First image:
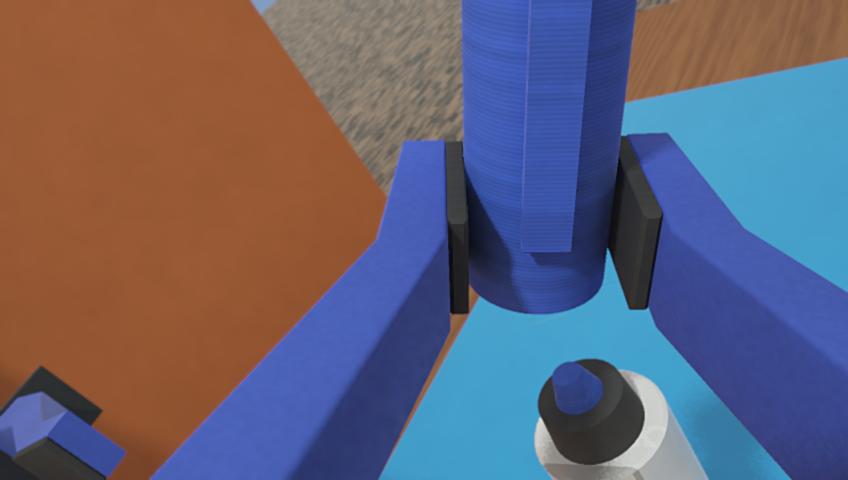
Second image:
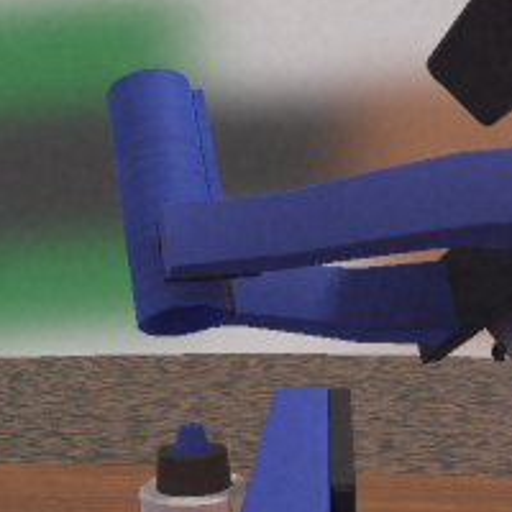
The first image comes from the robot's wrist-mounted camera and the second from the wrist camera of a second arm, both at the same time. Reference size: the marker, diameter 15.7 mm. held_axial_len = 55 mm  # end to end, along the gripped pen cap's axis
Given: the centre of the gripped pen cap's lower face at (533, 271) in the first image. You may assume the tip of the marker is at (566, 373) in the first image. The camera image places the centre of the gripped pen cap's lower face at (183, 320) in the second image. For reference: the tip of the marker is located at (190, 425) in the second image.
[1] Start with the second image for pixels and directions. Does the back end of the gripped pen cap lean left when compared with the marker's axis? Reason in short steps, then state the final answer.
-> Lower end at (183, 320)
50 mm back along its center line: (151, 111)
If it were straight, that would be at (174, 71)
The difference has a component of 25.7 px left
At about 4.85 px/mm, that's 25.7 / 4.85 = 5.3 mm
Its back end leans asin(5.3 / 50) = 6° that way, so its lower end points right
Answer: Yes
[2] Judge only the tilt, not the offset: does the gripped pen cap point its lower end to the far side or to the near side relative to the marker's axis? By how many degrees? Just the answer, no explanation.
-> Near side, 26°
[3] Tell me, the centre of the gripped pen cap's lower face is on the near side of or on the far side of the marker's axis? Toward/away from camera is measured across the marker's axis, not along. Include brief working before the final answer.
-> The second image: lower end at (183, 320), marker at (190, 425)
The first image: lower end at (533, 271), marker at (566, 373)
Let g be the gap along the axis, d the offset away from the second image's camera, and s the offset to the right in the second image
s ≈ -0.2 mm
In the second image it looks 21.1 mm out along the axis: 0.97 g + 0.23 d = 21.1
In the first image it looks 3.7 mm across the axis (right is positive): 0.88 d - 0.47 s = 3.7
Solving: g = 20.8 mm, d = 4.1 mm
Answer: Far side
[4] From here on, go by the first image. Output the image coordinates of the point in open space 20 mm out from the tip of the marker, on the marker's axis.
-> (509, 283)
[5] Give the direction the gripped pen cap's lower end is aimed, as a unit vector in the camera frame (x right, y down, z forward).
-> [0.04, 0.83, 0.56]
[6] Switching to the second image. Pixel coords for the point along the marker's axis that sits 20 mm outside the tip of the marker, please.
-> (184, 326)
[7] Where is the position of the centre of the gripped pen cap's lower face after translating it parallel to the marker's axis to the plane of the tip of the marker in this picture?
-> (189, 421)
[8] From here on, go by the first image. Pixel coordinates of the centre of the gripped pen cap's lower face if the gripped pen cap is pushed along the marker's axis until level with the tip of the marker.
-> (591, 367)
